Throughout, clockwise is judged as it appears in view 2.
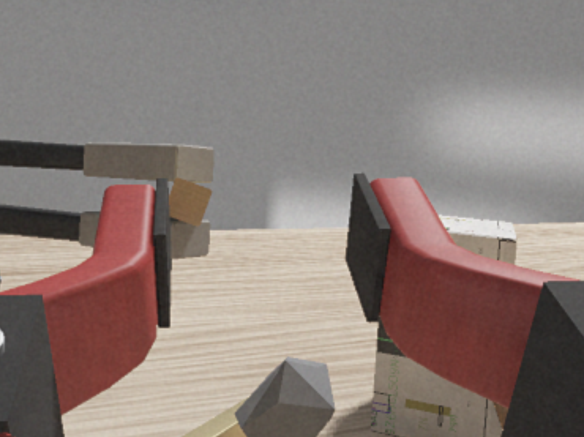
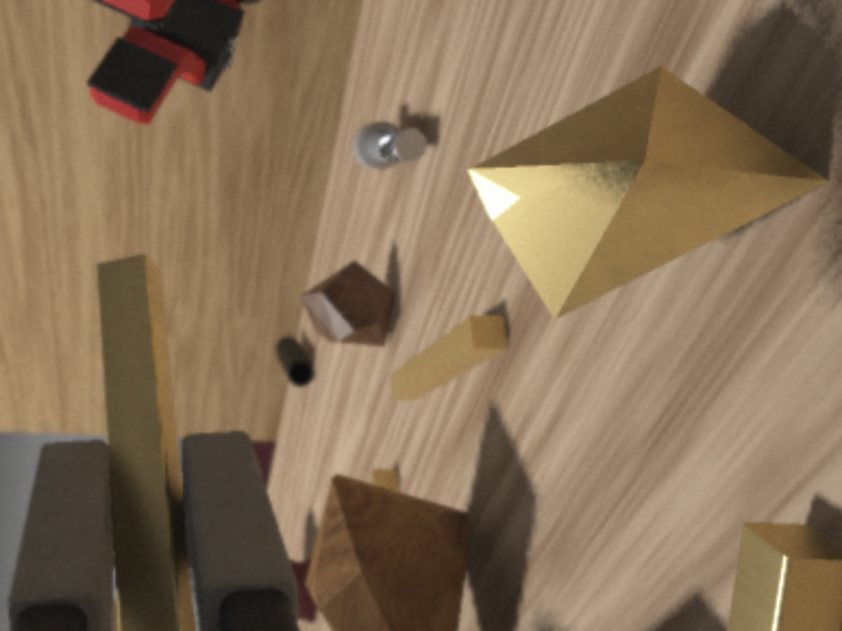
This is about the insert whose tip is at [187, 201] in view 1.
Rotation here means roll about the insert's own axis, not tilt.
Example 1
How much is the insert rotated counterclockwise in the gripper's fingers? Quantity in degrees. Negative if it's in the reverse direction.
17
